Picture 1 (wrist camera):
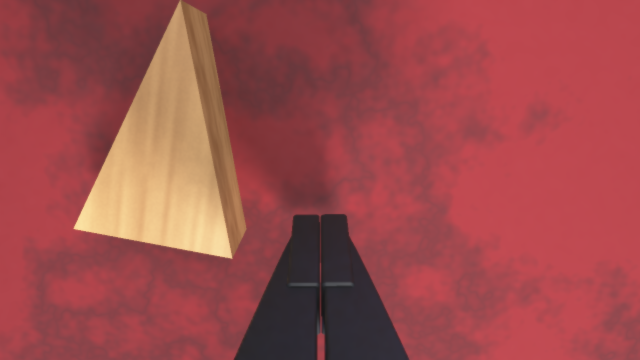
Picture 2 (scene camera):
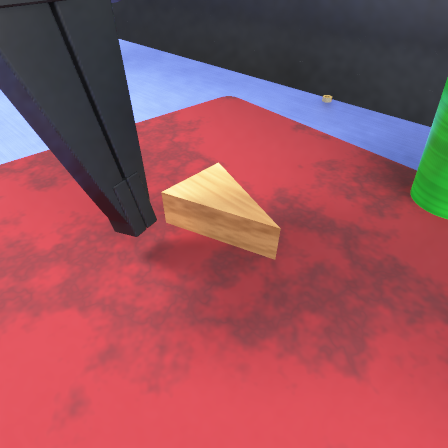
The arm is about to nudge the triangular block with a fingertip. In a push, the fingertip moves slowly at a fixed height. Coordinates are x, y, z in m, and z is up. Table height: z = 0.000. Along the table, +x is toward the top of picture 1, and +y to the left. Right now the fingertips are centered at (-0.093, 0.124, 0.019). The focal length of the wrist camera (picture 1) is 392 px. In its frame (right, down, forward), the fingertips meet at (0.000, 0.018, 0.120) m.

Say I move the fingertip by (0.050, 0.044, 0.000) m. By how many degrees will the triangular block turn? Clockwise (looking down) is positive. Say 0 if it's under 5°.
-22

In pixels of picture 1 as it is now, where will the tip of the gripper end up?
(158, 66)

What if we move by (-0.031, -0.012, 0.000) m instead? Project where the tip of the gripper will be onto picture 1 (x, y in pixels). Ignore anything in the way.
(357, 325)
